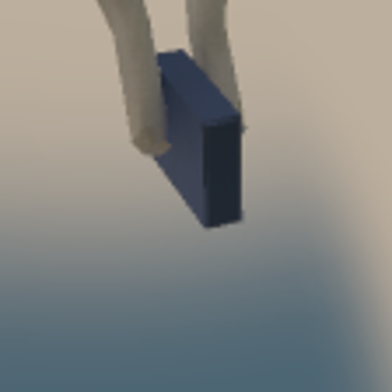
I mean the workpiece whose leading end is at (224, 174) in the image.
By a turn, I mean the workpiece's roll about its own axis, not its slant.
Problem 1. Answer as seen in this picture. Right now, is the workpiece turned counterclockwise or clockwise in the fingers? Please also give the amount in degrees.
Counterclockwise, 11°
